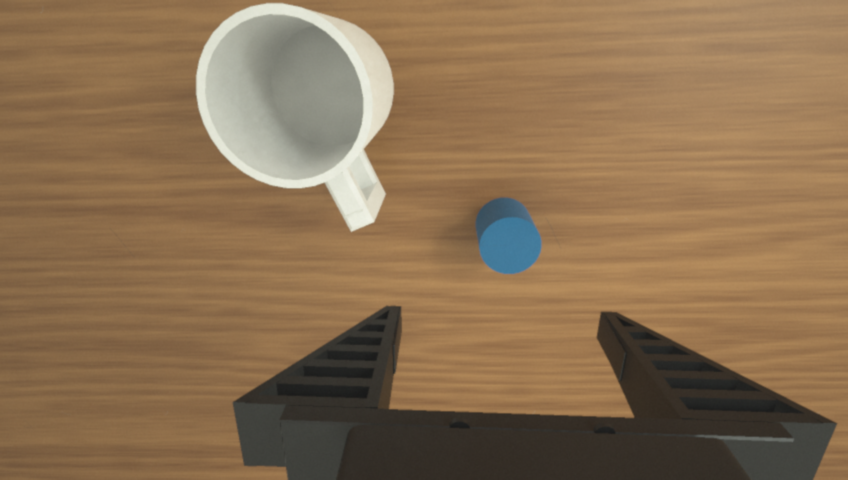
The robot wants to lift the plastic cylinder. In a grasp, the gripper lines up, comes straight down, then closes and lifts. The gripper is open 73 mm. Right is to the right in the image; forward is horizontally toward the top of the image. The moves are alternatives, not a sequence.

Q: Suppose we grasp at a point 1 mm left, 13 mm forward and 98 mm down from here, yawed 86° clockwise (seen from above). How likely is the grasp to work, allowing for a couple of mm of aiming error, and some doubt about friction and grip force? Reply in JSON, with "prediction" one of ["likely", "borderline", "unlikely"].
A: {"prediction": "borderline"}

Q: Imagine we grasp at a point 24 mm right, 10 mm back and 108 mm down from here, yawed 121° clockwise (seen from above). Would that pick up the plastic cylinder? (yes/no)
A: yes

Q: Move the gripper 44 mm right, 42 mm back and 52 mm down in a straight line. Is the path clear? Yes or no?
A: Yes
